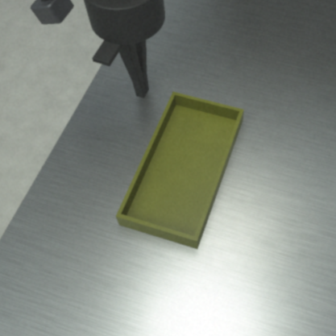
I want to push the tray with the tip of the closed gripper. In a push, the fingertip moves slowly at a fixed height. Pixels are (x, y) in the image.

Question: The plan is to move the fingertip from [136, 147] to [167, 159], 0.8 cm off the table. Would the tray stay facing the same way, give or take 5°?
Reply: Yes.
